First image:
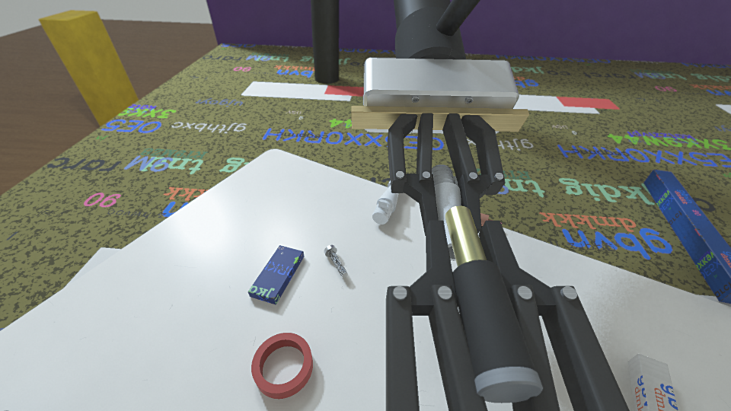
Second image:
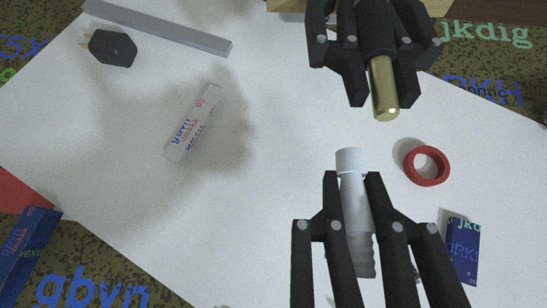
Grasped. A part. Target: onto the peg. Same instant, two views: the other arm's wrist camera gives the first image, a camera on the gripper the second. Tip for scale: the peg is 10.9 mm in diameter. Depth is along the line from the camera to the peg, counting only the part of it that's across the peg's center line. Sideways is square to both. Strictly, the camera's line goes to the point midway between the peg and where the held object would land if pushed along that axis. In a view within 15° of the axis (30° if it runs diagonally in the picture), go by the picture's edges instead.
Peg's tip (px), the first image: (457, 213)
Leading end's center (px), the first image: (456, 252)
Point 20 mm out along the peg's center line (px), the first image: (448, 183)
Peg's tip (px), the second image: (386, 117)
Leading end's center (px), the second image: (349, 152)
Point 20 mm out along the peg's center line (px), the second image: (393, 159)
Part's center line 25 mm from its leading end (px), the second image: (352, 196)
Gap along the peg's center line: 5 mm
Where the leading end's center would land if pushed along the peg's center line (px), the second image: (348, 144)
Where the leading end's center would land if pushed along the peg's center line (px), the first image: (458, 259)
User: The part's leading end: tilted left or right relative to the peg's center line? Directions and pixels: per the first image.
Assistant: Left
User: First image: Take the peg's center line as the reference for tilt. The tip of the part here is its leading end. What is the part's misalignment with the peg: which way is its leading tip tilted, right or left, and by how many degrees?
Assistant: Left, 1.9 degrees
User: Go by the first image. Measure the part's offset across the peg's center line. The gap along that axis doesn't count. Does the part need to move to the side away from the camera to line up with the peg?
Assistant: No
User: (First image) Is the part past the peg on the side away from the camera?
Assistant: Yes
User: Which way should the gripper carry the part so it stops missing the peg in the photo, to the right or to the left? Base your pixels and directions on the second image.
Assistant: It should carry it to the right.
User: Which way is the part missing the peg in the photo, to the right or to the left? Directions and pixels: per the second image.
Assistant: It's missing it to the left.
